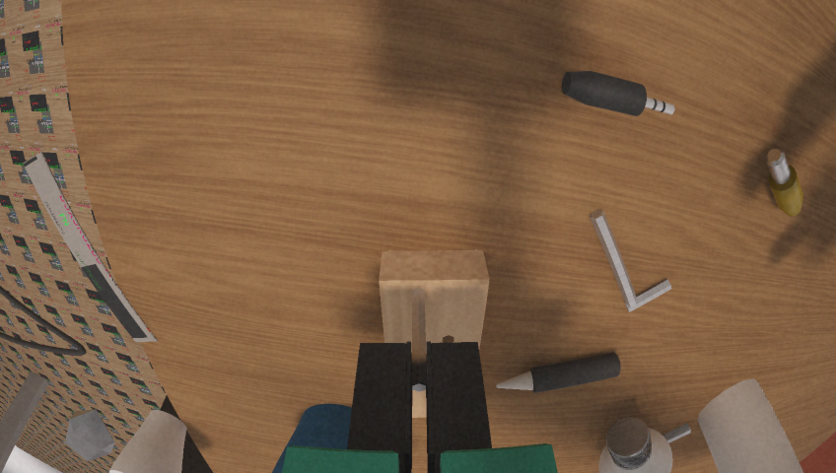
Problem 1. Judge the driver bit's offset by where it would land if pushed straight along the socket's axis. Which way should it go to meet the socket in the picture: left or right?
Right

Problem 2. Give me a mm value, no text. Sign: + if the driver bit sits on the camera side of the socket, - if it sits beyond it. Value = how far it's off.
24.1

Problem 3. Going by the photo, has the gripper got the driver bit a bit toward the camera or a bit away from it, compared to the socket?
A bit toward the camera, 24.1 mm.

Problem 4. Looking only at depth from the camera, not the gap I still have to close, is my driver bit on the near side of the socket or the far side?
It's on the near side.
